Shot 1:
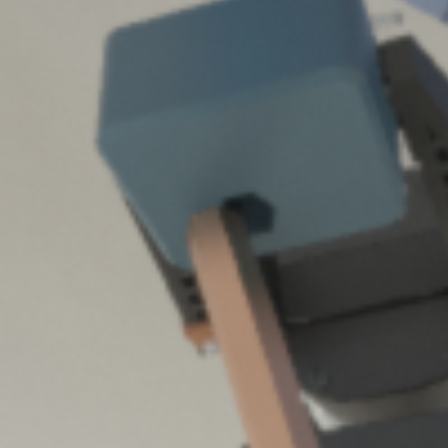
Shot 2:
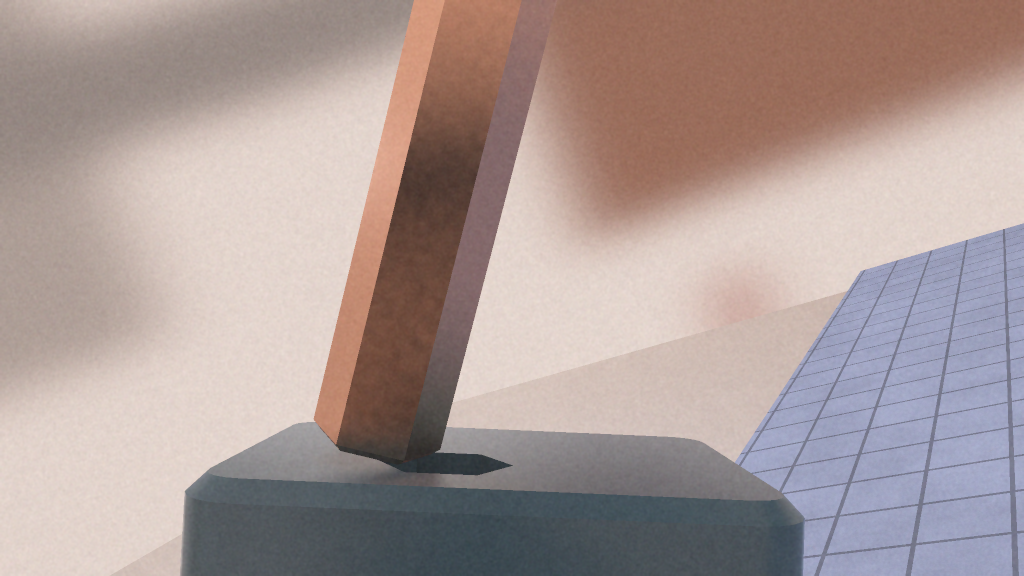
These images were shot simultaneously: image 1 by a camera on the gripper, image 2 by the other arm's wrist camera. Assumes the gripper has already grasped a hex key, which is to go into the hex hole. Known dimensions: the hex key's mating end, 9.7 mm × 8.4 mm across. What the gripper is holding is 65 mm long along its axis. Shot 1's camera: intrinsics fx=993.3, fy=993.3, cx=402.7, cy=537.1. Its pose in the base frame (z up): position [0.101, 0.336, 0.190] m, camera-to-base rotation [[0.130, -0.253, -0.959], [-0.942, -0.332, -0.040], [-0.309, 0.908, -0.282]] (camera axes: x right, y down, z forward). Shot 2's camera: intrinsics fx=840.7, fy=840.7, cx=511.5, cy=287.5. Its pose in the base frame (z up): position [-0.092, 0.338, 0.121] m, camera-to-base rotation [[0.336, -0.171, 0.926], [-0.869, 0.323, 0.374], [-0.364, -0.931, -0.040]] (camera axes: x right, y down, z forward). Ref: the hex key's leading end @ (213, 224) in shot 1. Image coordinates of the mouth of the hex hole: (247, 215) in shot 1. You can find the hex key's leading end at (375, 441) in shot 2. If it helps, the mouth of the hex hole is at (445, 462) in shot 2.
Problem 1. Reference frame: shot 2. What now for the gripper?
Tilt the hex key's rear end 11° left and 10° away from the camera, pivoting on its tip. Twist it 3° clockwise, as seen from its rear end. Move the hex key 5.2 mm right and 1.5 mm towards the camera. Then slide it straight in.
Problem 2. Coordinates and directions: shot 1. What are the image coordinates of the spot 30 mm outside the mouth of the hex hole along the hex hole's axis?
(249, 371)
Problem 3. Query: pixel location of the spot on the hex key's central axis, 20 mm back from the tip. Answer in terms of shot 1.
(246, 329)
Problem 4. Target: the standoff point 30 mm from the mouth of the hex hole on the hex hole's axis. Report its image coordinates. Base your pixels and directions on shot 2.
(464, 59)
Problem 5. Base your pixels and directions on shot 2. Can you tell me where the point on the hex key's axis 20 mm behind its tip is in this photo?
(440, 180)
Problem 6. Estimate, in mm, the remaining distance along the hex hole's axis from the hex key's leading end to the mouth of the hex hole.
1.2 mm
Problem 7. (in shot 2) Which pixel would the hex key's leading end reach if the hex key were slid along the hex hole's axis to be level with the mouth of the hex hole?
(374, 457)
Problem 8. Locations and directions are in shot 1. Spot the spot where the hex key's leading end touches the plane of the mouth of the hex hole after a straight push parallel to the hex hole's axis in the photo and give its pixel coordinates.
(213, 219)
